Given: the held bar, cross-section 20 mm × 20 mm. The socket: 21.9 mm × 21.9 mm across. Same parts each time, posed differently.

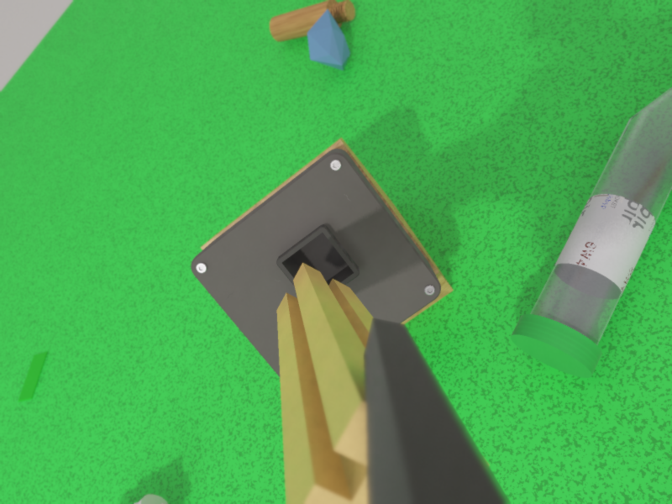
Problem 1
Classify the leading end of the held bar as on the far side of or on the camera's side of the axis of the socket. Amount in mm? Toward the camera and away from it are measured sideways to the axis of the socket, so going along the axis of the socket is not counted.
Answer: 3.8 mm to the far side
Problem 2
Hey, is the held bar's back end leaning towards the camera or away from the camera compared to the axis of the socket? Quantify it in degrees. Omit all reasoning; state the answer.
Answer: 8° towards
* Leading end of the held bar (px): [313, 298]
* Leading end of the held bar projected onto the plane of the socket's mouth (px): [318, 276]
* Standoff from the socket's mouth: 30.3 mm

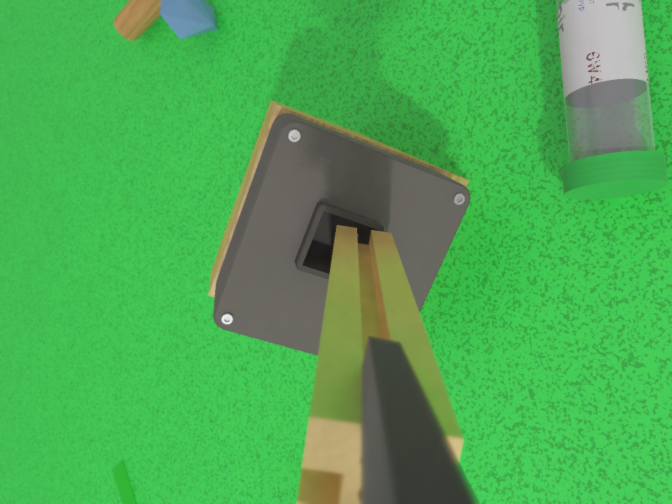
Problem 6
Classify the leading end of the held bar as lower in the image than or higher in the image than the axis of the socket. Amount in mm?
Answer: 2.5 mm lower
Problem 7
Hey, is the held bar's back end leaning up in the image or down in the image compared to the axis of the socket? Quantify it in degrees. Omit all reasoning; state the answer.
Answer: 5° up
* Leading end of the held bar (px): [359, 255]
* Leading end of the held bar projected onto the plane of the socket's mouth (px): [358, 253]
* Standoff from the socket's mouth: 2.8 mm

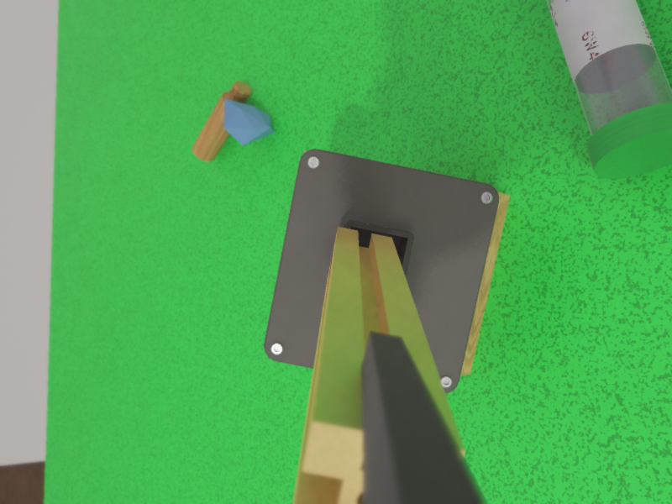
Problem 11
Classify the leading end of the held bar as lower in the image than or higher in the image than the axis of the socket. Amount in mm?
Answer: 1.3 mm higher
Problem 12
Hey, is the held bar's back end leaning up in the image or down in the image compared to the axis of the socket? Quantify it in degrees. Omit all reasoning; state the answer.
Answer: 9° down
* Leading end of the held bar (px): [359, 258]
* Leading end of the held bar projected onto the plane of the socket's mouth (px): [358, 257]
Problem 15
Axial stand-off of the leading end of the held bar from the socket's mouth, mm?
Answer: Can't tell exactly from nearly end-on: probably 0 to 20 mm. A look from the side would settle it.

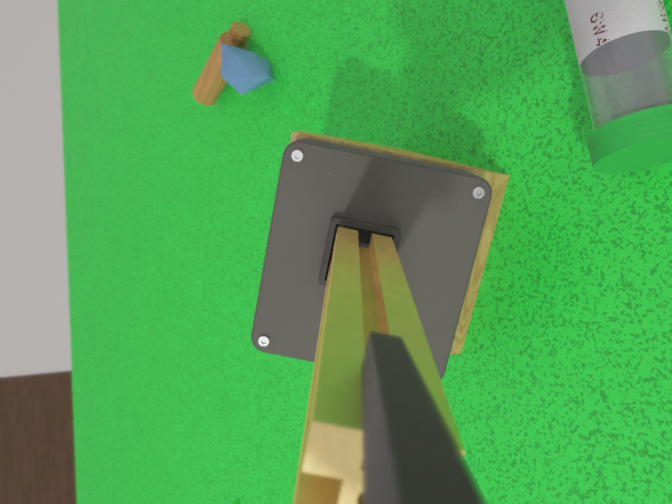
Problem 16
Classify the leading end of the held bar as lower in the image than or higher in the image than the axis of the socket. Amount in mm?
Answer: 0.0 mm
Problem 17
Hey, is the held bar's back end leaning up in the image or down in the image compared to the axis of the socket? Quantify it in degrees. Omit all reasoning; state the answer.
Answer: 0°
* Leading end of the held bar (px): [359, 258]
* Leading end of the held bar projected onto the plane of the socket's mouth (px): [359, 258]
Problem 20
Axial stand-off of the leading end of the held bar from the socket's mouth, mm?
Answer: Can't tell exactly from nearly end-on: probably 0 to 16 mm. A look from the side would settle it.

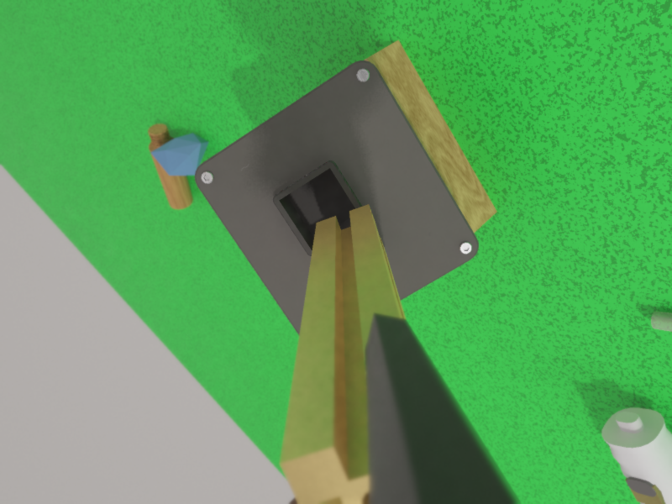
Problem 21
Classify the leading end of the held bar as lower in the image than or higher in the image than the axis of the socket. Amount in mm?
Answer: 10.4 mm lower
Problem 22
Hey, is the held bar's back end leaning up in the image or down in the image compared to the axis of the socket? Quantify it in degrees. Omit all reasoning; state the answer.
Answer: 3° down
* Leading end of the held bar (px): [351, 238]
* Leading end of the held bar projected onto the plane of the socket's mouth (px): [351, 238]
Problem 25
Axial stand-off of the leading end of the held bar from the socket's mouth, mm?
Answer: Can't tell exactly from nearly end-on: probably 0 to 16 mm. A look from the side would settle it.

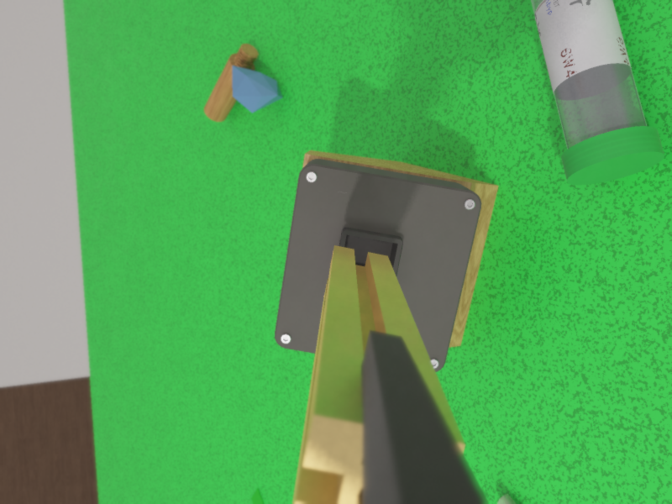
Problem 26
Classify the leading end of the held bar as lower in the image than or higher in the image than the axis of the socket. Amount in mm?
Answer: 2.8 mm higher
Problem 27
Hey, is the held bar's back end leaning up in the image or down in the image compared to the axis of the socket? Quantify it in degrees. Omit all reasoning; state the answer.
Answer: 3° up
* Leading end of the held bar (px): [355, 276]
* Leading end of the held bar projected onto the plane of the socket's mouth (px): [355, 257]
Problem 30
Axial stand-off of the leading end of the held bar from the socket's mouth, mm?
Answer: Can't tell exactly from nearly end-on: probably 23 to 48 mm. A look from the side would settle it.

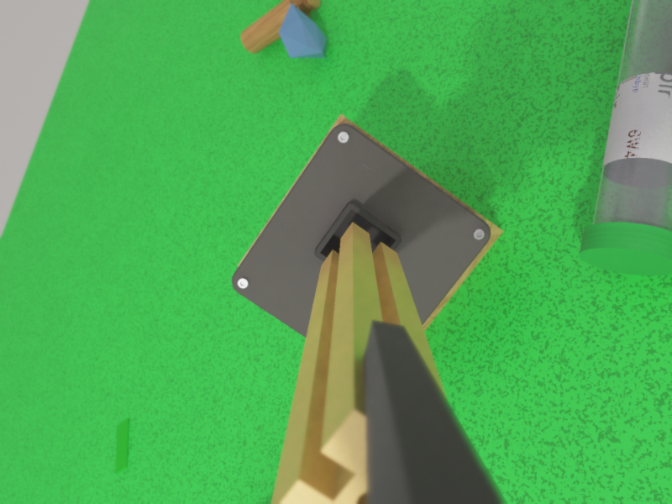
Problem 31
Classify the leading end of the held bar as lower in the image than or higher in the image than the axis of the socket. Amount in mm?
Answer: 0.4 mm lower
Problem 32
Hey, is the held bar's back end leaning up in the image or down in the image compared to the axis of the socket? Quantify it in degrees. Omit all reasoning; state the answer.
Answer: 0°
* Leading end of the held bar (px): [359, 259]
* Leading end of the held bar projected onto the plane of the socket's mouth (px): [358, 247]
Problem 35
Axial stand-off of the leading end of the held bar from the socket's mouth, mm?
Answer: Can't tell exactly from nearly end-on: probably 13 to 36 mm. A look from the side would settle it.
